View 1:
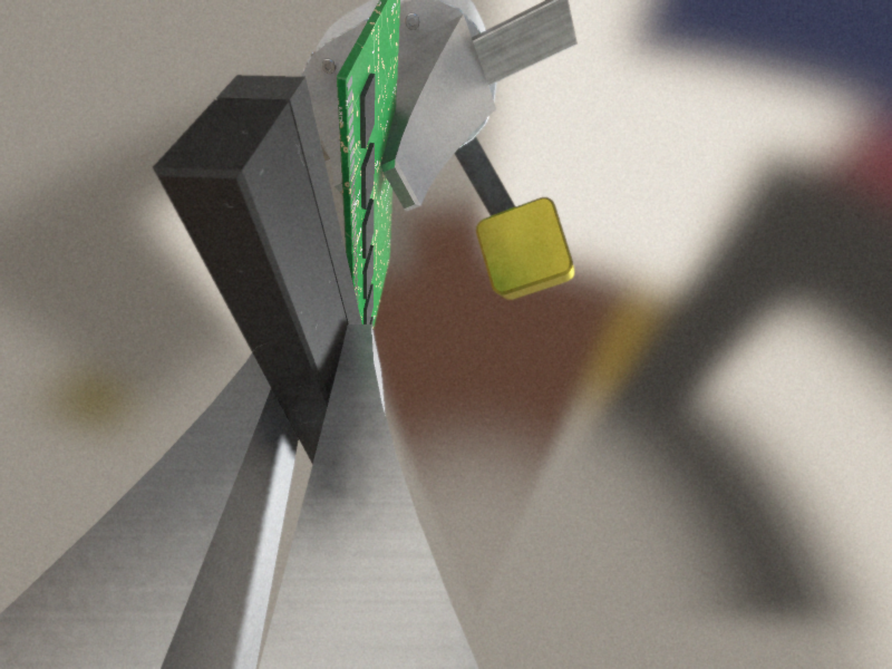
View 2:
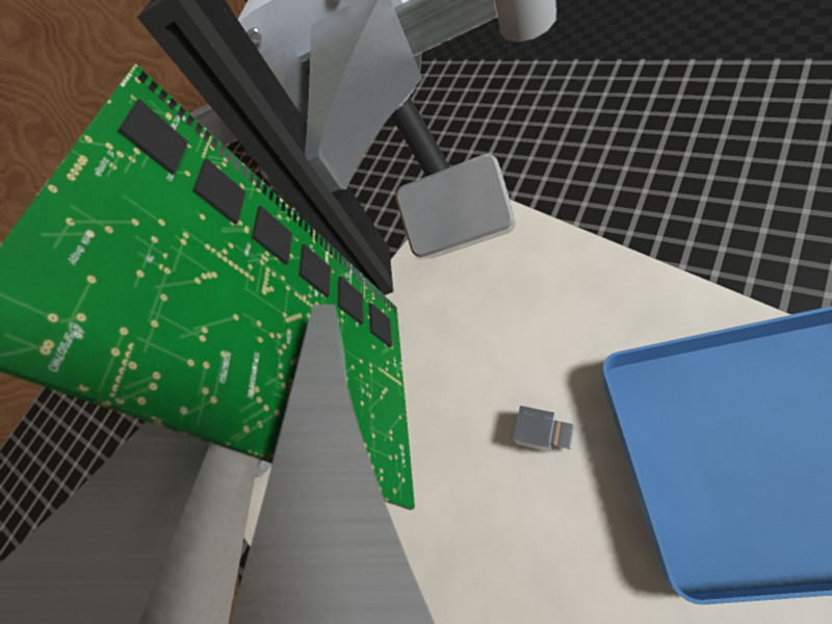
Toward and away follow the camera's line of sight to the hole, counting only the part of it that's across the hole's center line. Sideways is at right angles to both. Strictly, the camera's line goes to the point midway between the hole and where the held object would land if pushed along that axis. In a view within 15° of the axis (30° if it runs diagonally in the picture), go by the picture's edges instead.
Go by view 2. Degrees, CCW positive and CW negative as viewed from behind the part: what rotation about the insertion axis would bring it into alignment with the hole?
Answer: -8°
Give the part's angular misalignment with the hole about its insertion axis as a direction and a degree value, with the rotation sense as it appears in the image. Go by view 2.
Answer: anticlockwise 8 deg
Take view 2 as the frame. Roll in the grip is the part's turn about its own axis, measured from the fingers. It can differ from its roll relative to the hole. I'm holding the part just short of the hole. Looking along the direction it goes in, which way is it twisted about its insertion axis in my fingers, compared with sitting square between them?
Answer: Counterclockwise
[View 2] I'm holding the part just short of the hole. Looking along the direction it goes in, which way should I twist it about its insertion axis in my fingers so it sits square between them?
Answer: Clockwise
